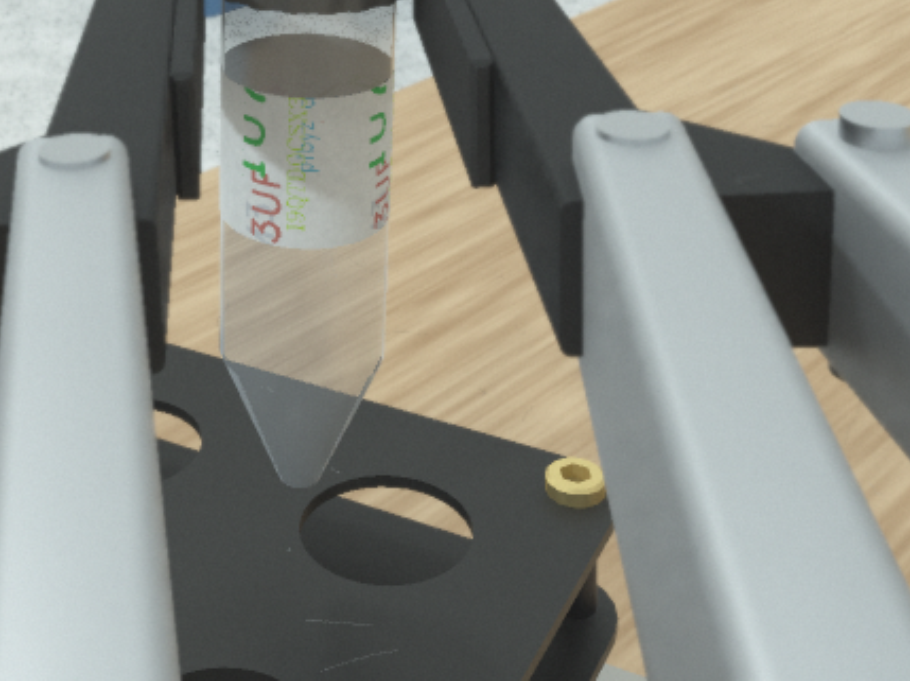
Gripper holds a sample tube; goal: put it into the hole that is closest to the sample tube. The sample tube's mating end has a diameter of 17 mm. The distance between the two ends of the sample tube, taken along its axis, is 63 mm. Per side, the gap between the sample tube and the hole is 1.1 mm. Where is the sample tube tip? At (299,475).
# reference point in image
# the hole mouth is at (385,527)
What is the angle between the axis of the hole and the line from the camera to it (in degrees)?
54

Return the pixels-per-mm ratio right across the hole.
9.1

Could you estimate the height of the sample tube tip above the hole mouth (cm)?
1.13

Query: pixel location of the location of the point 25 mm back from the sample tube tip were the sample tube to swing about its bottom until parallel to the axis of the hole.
(291,258)

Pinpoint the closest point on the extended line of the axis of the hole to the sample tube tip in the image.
(383,437)

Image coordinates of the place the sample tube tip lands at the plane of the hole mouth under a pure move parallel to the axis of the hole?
(303,568)

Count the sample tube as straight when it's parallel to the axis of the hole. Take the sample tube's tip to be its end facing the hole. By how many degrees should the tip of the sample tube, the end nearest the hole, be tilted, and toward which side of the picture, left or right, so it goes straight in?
3° to the right

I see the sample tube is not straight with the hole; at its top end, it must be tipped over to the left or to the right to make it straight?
It must be tipped to the left.

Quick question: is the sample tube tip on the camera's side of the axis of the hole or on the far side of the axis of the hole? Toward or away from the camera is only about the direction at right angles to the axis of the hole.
Camera's side

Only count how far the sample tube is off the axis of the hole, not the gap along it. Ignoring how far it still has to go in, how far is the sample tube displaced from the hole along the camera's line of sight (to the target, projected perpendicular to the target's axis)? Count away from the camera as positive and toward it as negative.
-6.8 mm

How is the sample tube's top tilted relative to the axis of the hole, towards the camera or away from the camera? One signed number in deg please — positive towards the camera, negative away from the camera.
1

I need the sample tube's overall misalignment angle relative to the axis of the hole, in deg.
3
